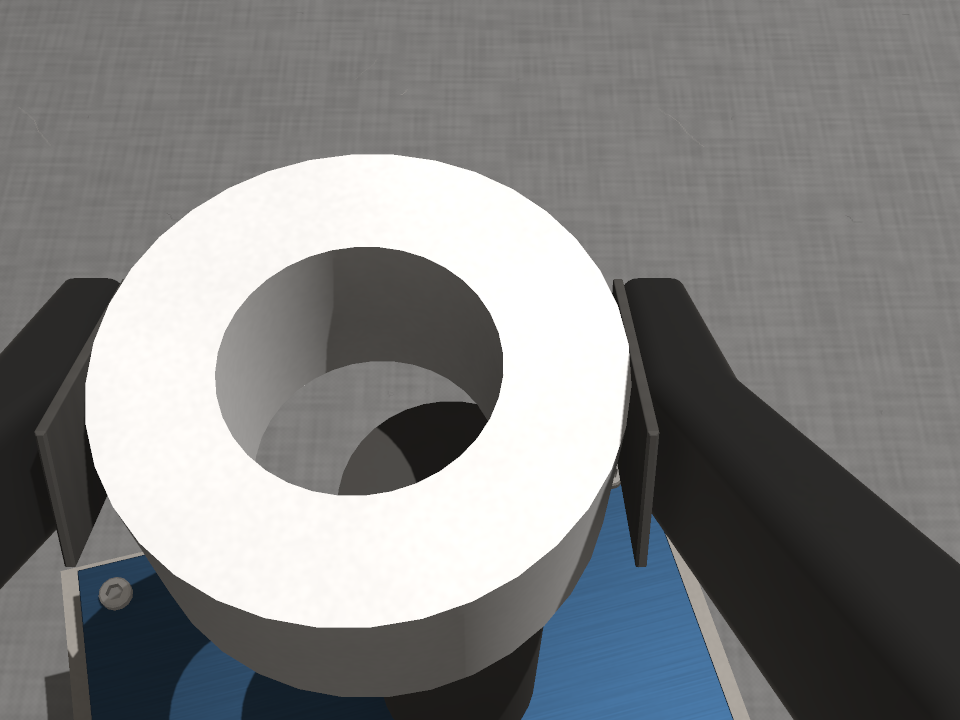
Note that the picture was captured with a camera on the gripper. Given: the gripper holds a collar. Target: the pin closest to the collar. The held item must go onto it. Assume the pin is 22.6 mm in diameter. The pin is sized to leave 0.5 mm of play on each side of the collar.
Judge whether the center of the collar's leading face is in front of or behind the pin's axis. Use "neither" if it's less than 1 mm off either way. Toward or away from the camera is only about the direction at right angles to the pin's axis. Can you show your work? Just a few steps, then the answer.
Bottom at (376, 466), pin at (449, 499)
Gap along the axis ≈ 6.0 mm
Pushed straight on, it lands at (381, 492)
Its miss has a component of 15.2 px away from the viewer
Scale that way ≈ 9.12 px/mm
Offset = 15.2 / 9.12 = 1.7 mm
=> Behind
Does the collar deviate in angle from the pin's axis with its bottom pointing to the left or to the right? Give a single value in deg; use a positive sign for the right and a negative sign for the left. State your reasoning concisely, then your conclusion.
Bottom at (376, 466)
10 mm back along its center line: (368, 418)
If it were straight, that would be at (368, 418)
The difference has a component of 0.0 px to the right
At about 11.27 px/mm, that's 0.0 / 11.27 = 0.0 mm
Its tail end leans asin(0.0 / 10) = 0° that way
=> 0
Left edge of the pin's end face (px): (337, 512)
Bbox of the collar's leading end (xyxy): [144, 277, 606, 696]
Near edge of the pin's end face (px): (463, 607)
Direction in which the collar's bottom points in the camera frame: [0.00, 0.51, 0.86]
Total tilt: 0°
